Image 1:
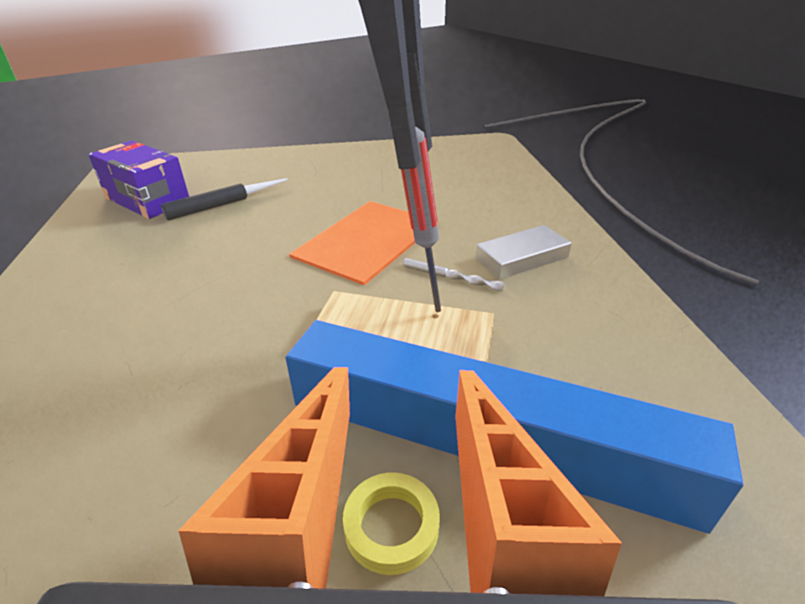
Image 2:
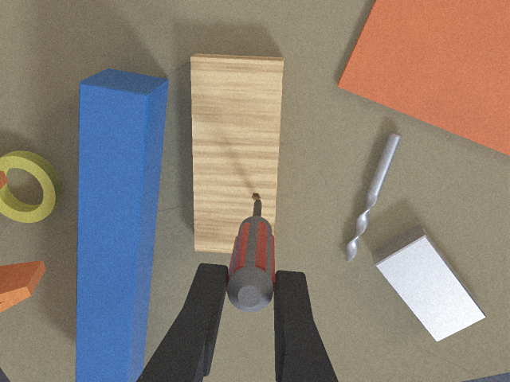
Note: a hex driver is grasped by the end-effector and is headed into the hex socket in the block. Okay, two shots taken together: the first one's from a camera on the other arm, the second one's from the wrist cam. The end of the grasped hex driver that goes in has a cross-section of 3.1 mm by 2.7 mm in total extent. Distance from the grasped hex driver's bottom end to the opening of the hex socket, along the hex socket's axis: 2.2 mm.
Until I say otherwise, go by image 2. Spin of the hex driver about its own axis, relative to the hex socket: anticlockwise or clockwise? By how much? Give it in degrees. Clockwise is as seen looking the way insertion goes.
Can't tell exactly from this view: probably between 25° clockwise and 9° anticlockwise. I'd look again from closer, or from another side.
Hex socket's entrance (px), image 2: [255, 197]
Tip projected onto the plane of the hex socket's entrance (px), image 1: [438, 314]
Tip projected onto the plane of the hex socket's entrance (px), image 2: [258, 200]
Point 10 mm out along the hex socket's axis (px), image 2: [253, 207]
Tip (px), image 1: [438, 311]
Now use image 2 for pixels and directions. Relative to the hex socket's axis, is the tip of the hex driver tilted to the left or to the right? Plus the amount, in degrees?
Left, 1°
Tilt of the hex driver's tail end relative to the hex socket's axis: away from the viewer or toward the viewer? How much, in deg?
Toward, 11°
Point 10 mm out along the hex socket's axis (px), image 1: [435, 299]
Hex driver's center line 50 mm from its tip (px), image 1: [422, 215]
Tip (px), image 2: [258, 202]
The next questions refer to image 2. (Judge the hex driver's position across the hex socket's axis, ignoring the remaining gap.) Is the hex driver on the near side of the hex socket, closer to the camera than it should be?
No
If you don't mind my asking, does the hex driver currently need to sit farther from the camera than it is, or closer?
closer
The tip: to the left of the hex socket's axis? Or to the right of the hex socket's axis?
Right
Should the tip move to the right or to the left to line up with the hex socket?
Left
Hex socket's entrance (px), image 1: [435, 315]
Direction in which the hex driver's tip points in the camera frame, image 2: [0.03, -0.23, 0.97]
